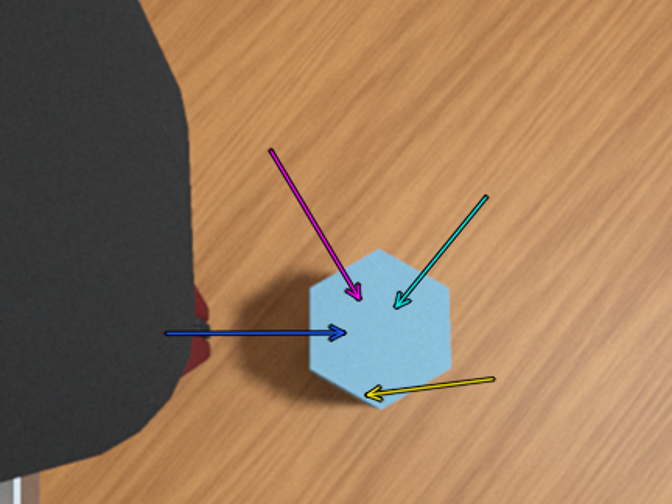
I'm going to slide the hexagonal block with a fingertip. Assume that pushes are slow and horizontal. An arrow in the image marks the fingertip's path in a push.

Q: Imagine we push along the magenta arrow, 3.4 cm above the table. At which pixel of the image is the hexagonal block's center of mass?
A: (373, 335)

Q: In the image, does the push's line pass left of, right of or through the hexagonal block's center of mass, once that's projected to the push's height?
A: Through it

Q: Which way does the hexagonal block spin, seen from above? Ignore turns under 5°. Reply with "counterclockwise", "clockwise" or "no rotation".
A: no rotation
